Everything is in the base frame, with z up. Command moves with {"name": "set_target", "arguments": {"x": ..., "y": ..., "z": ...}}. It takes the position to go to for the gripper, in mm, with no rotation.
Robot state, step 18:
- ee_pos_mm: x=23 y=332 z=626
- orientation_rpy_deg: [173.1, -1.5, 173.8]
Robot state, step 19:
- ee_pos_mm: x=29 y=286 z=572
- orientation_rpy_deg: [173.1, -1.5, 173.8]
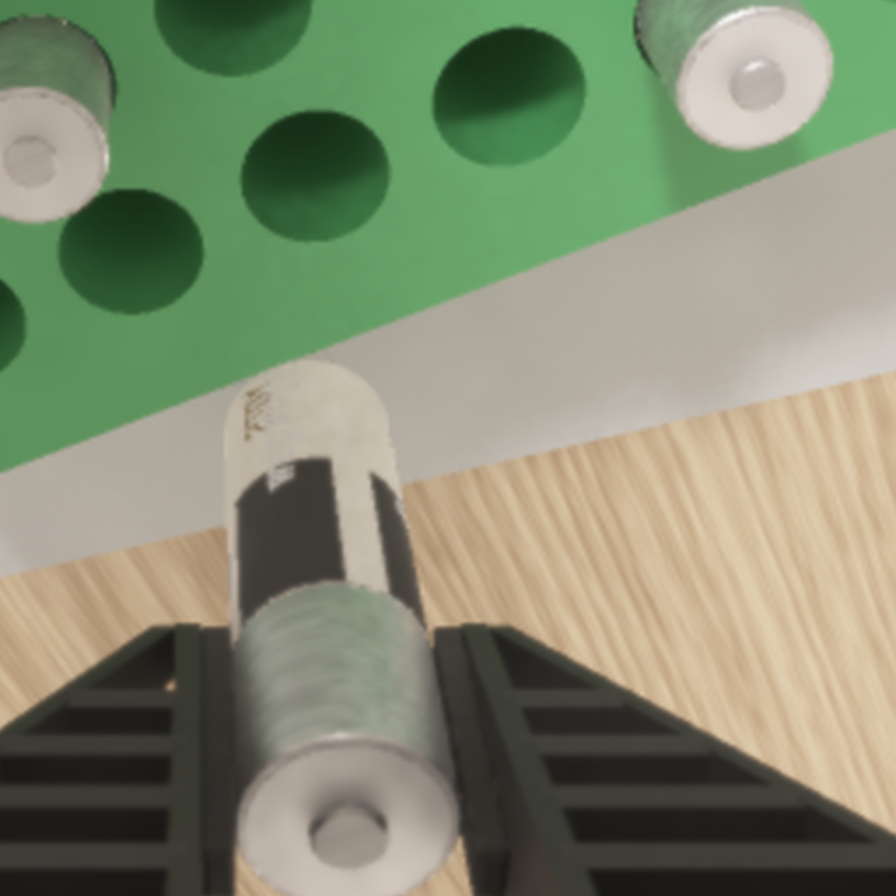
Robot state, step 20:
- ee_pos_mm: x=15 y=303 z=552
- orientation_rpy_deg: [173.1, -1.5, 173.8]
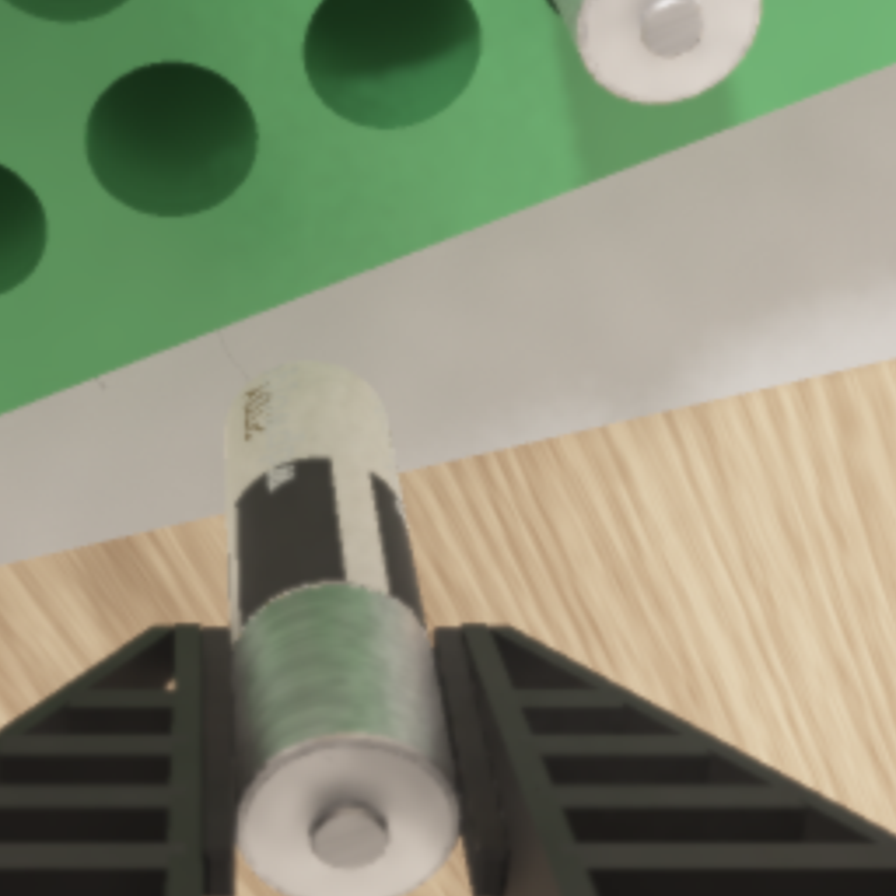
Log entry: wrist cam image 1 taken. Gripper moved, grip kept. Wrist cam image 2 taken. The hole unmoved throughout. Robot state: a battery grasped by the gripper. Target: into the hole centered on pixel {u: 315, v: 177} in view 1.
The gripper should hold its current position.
{"name": "set_target", "arguments": {"x": 15, "y": 303, "z": 552}}

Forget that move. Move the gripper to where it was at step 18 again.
{"name": "set_target", "arguments": {"x": 23, "y": 332, "z": 626}}
